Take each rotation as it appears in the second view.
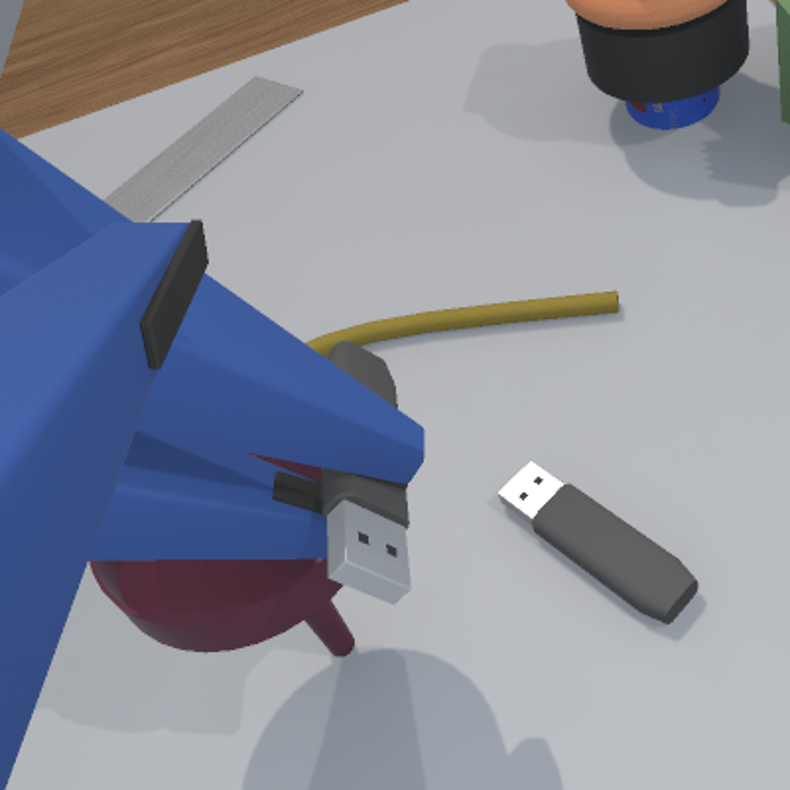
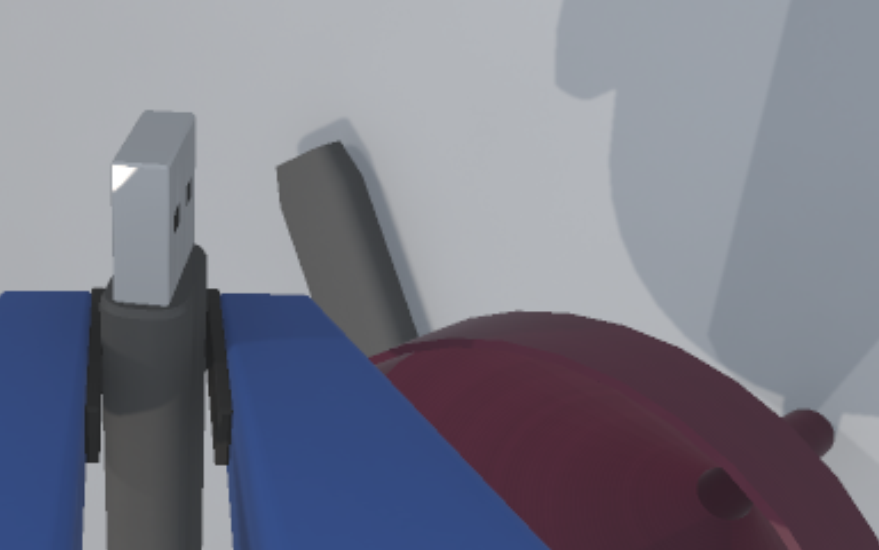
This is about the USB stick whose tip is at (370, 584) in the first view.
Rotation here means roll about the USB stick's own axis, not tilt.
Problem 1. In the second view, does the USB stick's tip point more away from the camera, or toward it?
toward

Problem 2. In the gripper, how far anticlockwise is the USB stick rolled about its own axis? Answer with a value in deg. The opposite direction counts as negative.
-12

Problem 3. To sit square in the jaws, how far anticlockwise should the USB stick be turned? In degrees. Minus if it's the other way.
12
